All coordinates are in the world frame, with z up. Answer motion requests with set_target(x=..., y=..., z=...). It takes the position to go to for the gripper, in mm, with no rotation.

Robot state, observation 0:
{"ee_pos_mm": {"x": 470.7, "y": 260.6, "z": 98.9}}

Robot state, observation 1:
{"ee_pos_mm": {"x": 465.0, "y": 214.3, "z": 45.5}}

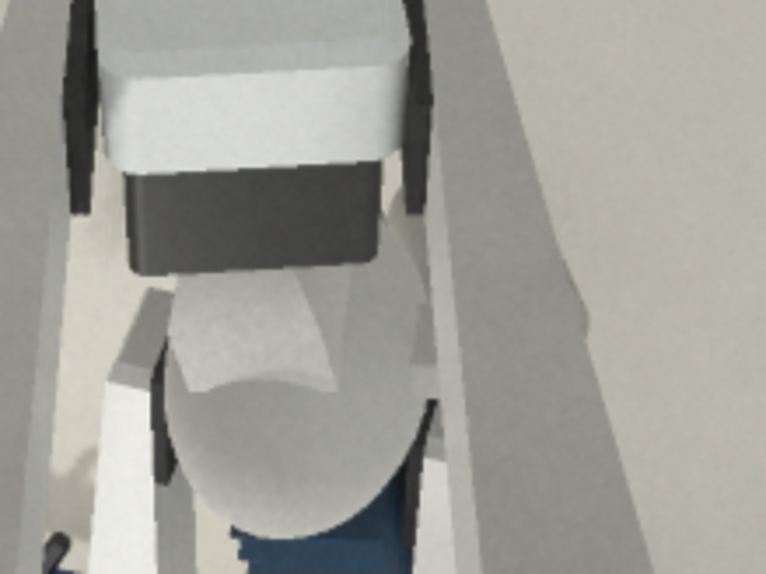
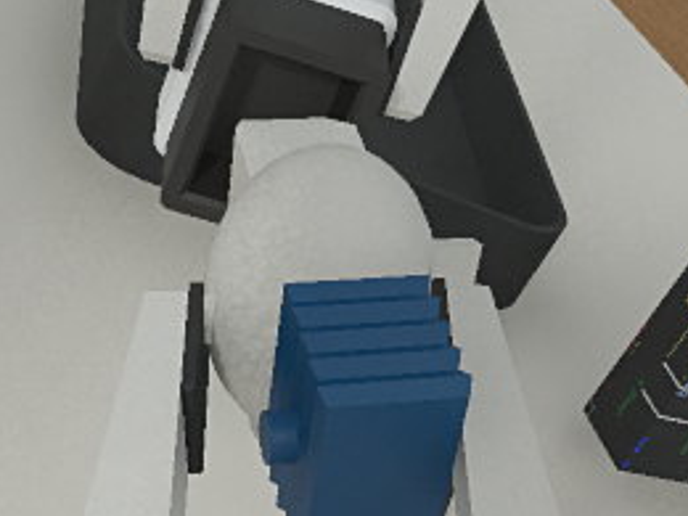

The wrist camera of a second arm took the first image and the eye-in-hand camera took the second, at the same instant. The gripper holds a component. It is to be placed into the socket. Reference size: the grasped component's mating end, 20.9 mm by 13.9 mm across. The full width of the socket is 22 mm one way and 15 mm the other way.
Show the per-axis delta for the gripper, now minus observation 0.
{"x": -5.7, "y": -46.3, "z": -53.4}

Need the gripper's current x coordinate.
465.0 mm
